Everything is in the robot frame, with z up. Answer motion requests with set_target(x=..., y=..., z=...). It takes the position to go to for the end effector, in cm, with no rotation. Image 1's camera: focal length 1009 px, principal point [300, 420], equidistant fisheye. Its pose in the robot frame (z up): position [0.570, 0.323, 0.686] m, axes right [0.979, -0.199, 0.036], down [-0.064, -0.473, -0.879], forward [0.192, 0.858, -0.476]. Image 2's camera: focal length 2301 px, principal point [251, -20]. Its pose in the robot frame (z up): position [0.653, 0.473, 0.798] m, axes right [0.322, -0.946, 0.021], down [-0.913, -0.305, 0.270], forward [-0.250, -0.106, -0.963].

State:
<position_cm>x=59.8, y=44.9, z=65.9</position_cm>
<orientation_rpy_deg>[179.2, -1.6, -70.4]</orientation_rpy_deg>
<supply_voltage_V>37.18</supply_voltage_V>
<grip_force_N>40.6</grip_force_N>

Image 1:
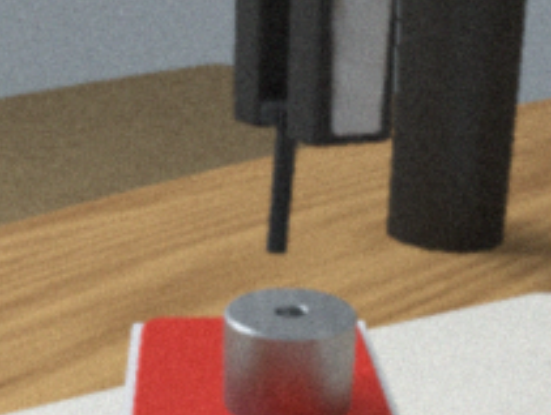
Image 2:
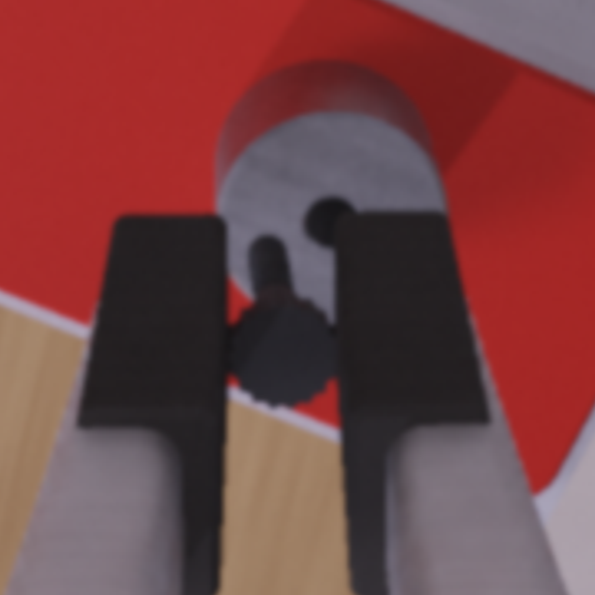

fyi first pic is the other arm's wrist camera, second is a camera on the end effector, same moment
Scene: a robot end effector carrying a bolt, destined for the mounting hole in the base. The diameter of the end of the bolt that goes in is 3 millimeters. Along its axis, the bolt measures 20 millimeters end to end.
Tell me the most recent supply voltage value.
37.18 V
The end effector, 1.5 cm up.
set_target(x=59.8, y=44.9, z=67.4)
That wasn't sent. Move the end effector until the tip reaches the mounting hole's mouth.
set_target(x=59.9, y=44.4, z=65.2)
